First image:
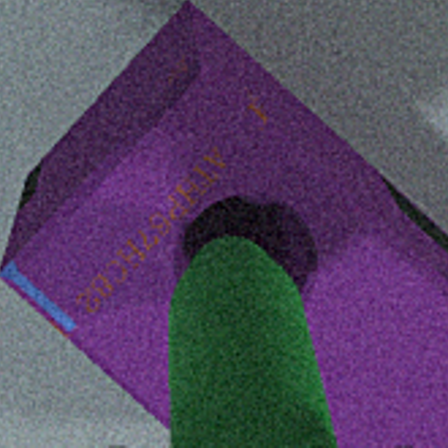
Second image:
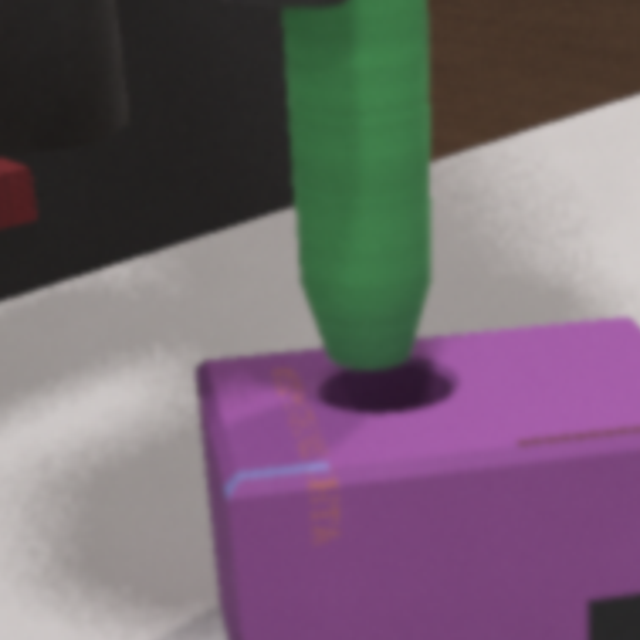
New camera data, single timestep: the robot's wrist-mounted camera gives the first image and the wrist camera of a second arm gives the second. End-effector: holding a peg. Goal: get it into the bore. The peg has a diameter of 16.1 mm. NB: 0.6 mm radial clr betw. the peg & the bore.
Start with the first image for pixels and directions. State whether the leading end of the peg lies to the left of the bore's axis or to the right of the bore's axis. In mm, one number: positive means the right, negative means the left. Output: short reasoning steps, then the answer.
Tip at (231, 277), bore at (245, 263)
Gap along the axis ≈ 5.0 mm
Pushed straight in, it lands at (228, 259)
Its miss has a component of 16.3 px to the left
Scale that way ≈ 7.58 px/mm
Offset = 16.3 / 7.58 = 2.2 mm
So: -2.2

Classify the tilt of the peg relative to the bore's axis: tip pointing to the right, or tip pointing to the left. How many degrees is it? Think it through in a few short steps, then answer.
Tip at (231, 277)
30 mm back along its center line: (249, 425)
If it were straight, that would be at (255, 417)
The difference has a component of 6.9 px to the left
At about 10.05 px/mm, that's 6.9 / 10.05 = 0.7 mm
Its tail end leans asin(0.7 / 30) = 1° that way, so its tip points to the right
So: right, 1 deg

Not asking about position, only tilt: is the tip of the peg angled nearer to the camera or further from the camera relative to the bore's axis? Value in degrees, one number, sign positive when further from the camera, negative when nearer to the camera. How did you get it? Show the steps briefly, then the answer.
If it were straight, the peg would be seen about 25° from end-on
It's seen about 27° from end-on
Its tail end leans 27 - 25 = 2° further from the camera, so its tip points nearer to the camera
So: -2
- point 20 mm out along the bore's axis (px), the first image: (262, 342)
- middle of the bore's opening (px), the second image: (384, 383)
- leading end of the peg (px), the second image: (369, 351)
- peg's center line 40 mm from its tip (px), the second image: (355, 18)
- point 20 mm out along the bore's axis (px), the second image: (377, 229)
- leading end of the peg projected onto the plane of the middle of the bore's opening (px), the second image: (371, 388)

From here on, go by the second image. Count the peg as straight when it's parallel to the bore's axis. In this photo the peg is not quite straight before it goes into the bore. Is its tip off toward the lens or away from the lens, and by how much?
Away from the lens, 2°

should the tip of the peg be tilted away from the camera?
no
